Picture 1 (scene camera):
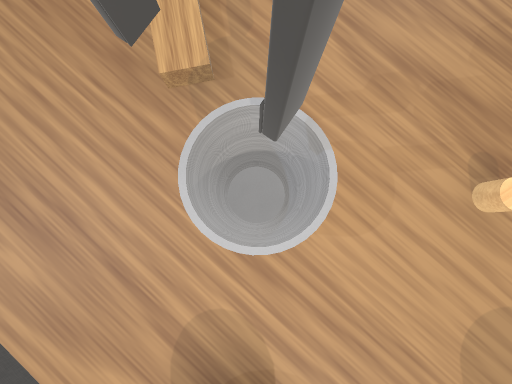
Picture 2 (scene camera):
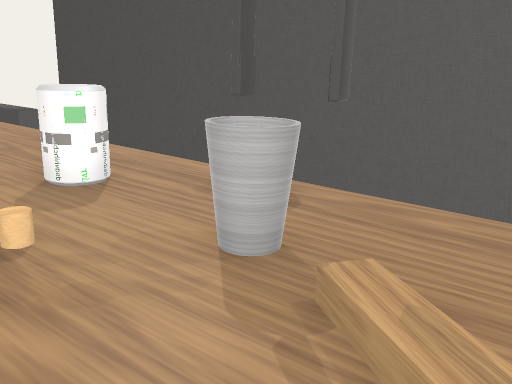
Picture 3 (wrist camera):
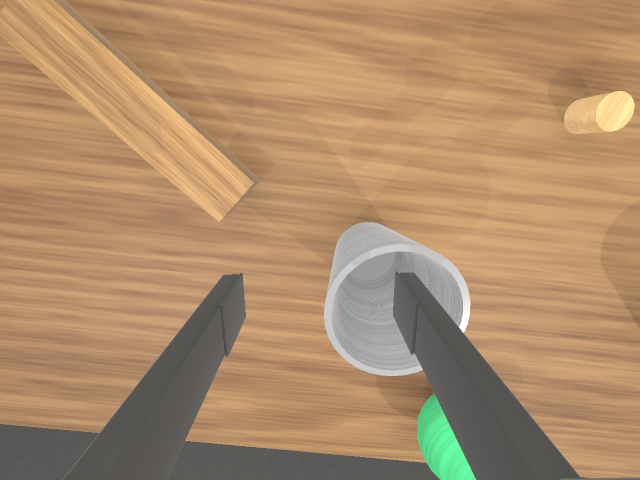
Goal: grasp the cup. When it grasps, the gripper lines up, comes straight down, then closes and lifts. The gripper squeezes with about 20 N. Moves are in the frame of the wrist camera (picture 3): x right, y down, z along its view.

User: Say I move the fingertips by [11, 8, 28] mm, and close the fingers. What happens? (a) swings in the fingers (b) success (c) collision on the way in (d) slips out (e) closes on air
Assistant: b

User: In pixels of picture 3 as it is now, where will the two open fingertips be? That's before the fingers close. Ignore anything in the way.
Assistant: [279, 301] and [401, 299]

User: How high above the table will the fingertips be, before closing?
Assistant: 92 mm
